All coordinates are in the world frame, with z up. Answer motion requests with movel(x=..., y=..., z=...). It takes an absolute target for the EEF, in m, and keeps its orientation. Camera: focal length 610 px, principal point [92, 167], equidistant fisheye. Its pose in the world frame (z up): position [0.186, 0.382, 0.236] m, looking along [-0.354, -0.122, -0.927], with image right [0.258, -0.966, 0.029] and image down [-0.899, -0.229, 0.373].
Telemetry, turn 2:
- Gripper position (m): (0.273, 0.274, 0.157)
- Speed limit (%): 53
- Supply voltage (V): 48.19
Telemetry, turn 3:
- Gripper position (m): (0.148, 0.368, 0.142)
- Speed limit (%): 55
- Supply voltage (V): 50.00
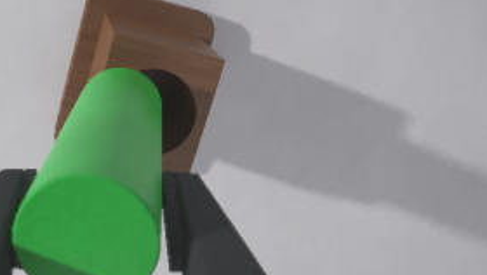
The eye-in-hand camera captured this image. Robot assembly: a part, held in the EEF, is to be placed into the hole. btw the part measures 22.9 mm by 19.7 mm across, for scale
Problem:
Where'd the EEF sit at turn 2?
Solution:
(0.273, 0.274, 0.157)

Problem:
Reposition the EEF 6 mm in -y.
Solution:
movel(x=0.148, y=0.362, z=0.142)

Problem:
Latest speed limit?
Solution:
55%
